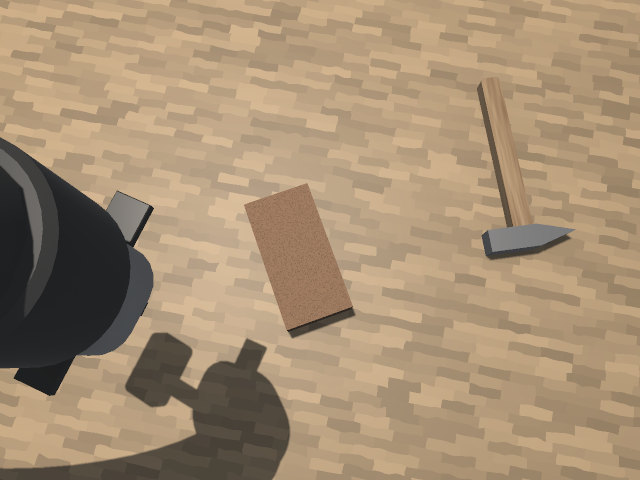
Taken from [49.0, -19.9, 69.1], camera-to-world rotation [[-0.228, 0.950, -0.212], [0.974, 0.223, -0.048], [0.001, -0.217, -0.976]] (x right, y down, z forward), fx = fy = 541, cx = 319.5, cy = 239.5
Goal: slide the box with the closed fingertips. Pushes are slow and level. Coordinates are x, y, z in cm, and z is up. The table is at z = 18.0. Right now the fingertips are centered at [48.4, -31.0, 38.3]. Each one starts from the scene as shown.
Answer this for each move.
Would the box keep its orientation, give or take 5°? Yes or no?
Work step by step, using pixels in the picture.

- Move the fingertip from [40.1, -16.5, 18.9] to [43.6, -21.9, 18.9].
Center of mass: [297, 257]
Path: [376, 273] to [311, 297]
Looking along the push, its line passes 3.9 cm left of the center of mass.
Pushing on the left turns it clockwise.
Answer: No

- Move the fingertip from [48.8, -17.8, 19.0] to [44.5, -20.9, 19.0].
Center of mass: [297, 257]
Path: [342, 363] to [320, 308]
Looking along the push, its line passes 0.2 cm right of the center of mass.
That leaves almost no lever to turn it.
Answer: Yes

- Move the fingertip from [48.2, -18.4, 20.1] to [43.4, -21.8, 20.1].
Center of mass: [297, 257]
Path: [337, 354] to [312, 294]
The line of the push goes through the center of mass.
That leaves almost no lever to turn it.
Answer: Yes

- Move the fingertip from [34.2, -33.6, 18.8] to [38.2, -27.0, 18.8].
Center of mass: [297, 257]
Path: [217, 176] to [272, 230]
Looking along the push, its line passes 0.2 cm left of the center of mass.
That leaves almost no lever to turn it.
Answer: Yes

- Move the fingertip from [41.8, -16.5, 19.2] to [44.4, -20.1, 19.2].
Center of mass: [297, 257]
Path: [372, 290] to [328, 309]
Looking along the push, its line passes 5.6 cm left of the center of mass.
Pushing on the left turns it clockwise.
Answer: No
